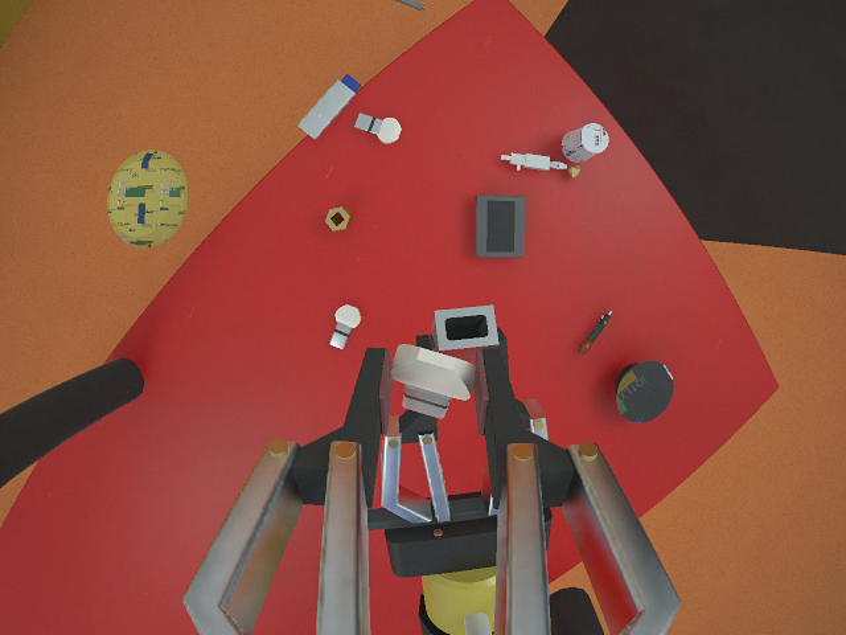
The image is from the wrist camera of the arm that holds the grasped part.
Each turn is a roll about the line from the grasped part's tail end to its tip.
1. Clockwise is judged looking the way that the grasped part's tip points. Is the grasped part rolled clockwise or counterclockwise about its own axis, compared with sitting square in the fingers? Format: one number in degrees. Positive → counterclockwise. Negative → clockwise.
-16
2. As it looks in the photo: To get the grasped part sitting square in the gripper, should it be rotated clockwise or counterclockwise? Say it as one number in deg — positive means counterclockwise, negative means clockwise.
16
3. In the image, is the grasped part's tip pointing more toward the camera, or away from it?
away
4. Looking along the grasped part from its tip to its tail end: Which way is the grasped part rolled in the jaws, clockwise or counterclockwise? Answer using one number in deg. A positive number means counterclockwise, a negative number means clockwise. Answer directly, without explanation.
16
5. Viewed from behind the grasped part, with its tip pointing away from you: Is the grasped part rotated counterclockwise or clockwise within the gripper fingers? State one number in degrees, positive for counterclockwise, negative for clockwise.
-16
